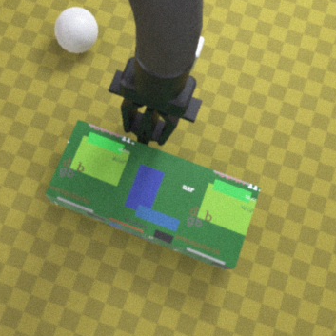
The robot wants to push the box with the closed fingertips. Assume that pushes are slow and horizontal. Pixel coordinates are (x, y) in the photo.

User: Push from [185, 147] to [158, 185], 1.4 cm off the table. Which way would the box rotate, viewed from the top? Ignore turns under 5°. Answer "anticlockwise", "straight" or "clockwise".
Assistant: straight
